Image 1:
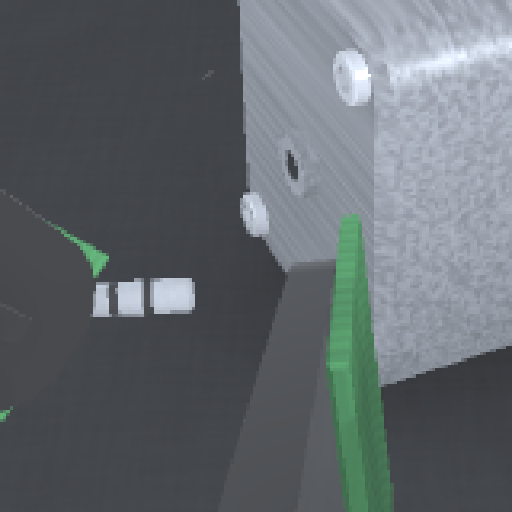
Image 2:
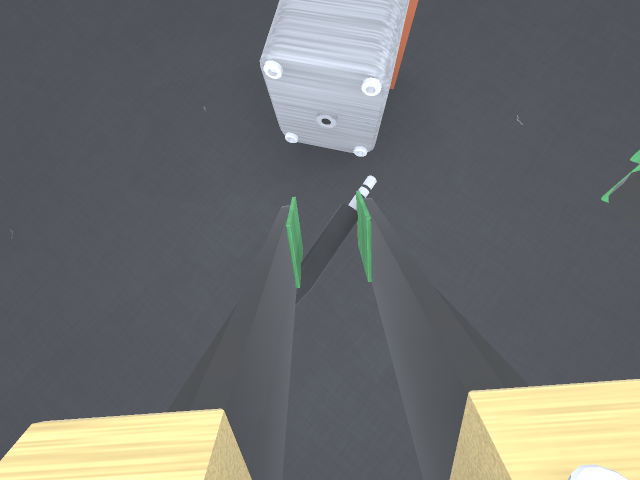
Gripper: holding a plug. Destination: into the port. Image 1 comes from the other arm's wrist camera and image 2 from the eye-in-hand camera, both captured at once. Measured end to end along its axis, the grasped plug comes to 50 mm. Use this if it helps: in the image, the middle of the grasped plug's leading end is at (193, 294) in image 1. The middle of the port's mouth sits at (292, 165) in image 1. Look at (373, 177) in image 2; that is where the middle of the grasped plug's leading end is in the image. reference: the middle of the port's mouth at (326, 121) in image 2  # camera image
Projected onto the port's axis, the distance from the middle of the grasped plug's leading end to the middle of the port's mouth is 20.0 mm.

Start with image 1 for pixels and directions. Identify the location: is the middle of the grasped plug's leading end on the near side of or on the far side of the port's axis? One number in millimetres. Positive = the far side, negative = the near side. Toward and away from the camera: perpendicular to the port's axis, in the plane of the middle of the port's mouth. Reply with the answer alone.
-19.0

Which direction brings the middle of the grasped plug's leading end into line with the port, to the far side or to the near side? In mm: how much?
Far side, 19.0 mm

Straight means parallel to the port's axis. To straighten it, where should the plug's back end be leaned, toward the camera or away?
It should be leaned toward the camera.

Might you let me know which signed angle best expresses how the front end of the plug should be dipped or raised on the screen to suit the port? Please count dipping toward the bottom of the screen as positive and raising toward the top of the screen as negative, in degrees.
-12.9°

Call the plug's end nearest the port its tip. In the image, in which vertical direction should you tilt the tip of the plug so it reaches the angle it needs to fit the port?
Up
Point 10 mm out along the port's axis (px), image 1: (212, 187)
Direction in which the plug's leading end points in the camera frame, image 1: [0.99, -0.06, 0.10]
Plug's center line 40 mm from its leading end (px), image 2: (306, 275)
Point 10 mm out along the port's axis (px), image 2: (319, 145)
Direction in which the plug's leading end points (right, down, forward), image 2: [0.56, -0.81, 0.14]
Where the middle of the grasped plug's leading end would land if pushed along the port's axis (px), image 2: (384, 126)
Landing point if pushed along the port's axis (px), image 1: (370, 242)

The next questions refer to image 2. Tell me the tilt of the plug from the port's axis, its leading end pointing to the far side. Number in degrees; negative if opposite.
-1.4
